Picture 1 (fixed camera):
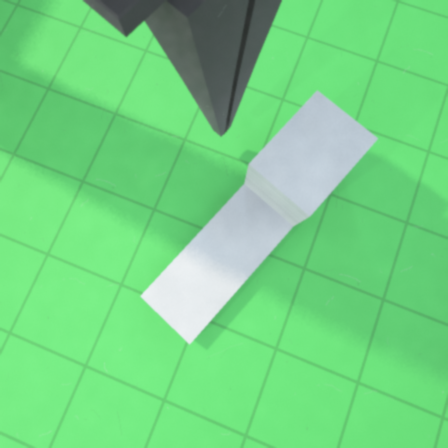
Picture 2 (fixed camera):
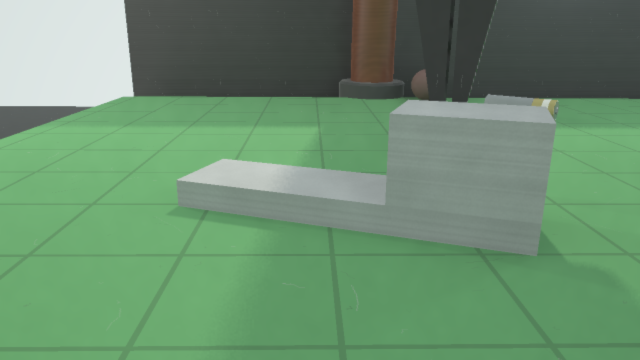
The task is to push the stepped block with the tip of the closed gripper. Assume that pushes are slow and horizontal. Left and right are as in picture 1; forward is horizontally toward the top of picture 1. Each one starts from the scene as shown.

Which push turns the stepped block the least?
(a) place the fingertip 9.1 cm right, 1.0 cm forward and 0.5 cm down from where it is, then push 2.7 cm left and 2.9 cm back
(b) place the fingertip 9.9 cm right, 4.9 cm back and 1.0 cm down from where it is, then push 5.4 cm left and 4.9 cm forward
(a)

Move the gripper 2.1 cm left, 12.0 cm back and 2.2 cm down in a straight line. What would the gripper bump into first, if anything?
The stepped block

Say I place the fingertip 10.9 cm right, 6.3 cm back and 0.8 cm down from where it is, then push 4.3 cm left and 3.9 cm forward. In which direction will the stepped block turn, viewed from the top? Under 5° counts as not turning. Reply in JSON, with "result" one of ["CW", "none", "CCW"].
{"result": "CCW"}

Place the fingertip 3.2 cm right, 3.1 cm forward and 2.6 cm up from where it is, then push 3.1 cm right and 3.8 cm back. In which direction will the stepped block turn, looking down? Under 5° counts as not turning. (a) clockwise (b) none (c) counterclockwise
a

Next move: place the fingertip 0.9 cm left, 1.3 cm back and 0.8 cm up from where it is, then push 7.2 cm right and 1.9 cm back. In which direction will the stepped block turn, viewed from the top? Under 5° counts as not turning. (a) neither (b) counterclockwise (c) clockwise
c

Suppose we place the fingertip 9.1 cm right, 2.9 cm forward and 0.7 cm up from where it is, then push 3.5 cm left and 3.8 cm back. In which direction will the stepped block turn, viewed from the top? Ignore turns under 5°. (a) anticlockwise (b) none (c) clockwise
b

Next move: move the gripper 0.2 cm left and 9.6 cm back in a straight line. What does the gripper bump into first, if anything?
Nothing

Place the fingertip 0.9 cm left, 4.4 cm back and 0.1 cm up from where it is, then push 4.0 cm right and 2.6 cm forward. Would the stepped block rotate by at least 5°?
No.

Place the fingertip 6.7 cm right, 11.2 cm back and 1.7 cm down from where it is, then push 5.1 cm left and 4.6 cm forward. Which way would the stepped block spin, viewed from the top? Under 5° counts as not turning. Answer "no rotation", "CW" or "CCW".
CW

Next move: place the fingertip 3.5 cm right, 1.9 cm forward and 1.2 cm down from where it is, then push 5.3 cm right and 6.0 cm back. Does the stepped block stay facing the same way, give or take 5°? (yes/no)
no

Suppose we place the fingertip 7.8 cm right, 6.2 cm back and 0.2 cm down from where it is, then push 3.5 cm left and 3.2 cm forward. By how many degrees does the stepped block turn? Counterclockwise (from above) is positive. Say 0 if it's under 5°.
17

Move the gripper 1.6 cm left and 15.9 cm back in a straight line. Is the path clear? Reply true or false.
true

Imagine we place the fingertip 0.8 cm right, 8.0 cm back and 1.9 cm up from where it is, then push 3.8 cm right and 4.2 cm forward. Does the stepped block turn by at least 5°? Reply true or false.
false
